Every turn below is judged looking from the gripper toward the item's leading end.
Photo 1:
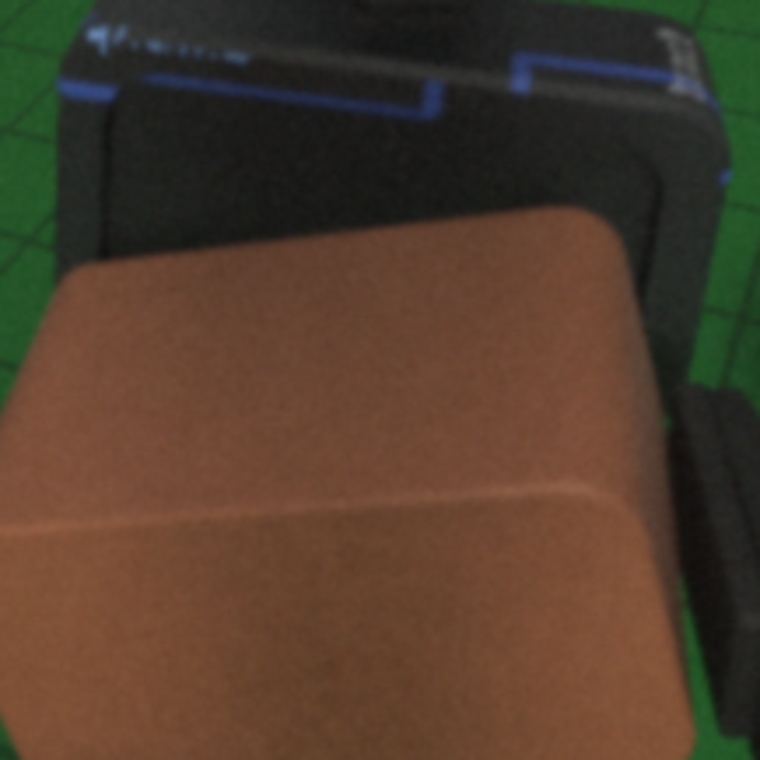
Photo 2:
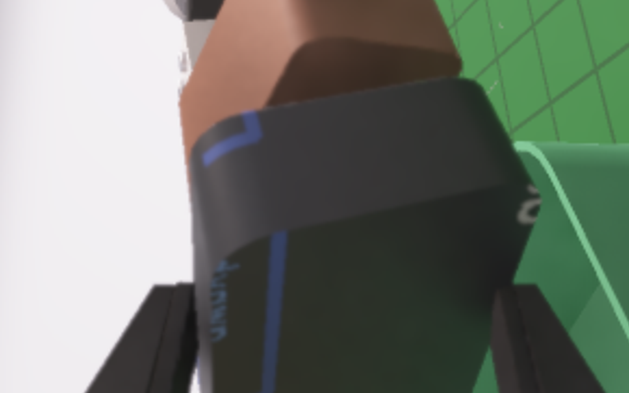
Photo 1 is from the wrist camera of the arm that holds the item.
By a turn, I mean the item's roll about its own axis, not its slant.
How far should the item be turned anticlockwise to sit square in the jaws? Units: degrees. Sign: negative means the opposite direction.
-16

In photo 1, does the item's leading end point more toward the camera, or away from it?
Away

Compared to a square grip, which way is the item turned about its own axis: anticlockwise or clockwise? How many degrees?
Anticlockwise, 16 deg
